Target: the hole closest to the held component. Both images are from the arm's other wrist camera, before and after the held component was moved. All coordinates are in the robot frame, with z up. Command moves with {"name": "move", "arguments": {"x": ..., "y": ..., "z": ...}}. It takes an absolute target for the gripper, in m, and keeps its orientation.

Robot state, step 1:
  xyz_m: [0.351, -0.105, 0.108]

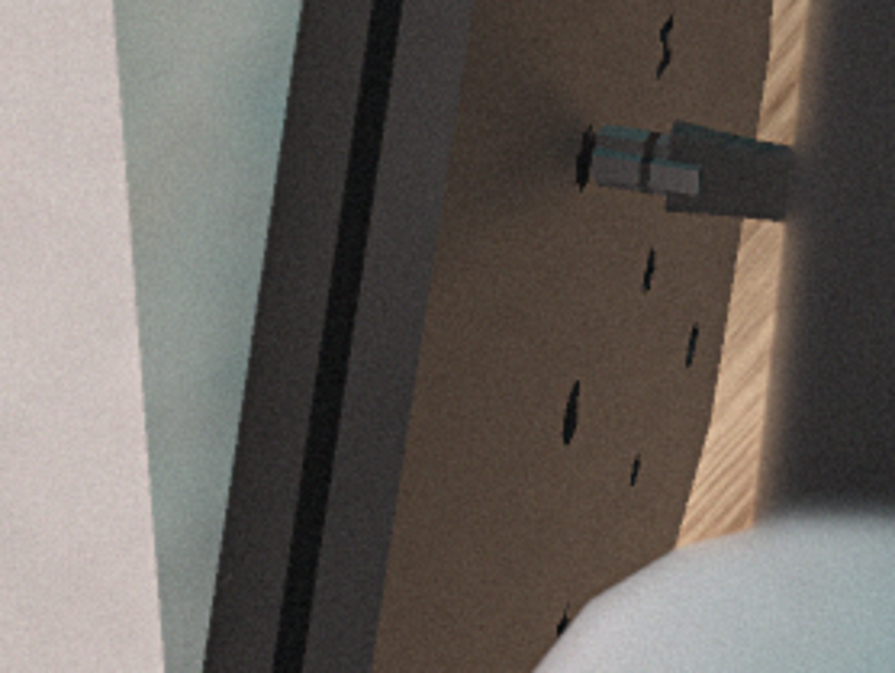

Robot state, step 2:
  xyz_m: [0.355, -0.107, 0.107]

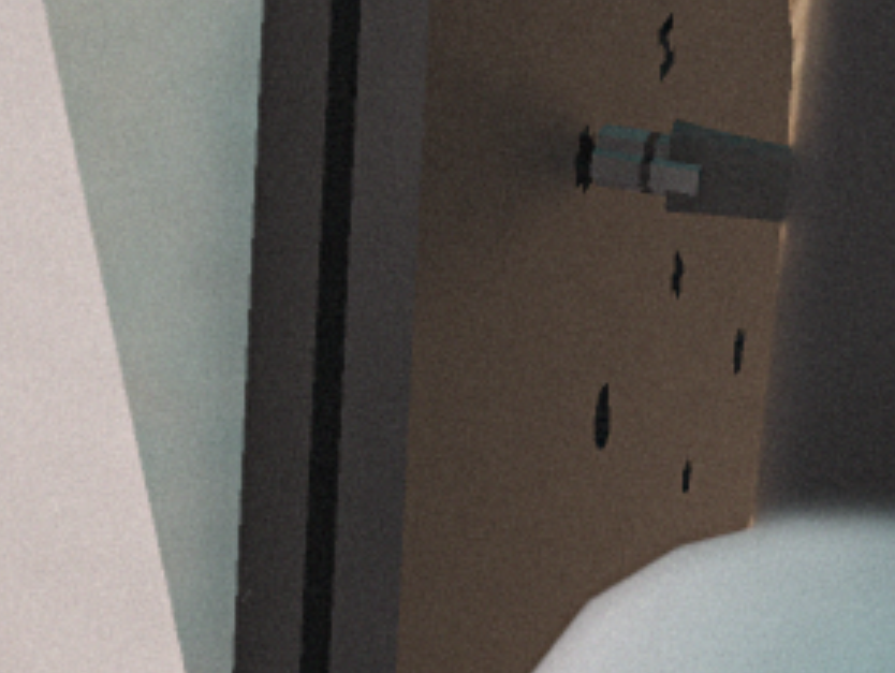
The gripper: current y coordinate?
-0.107
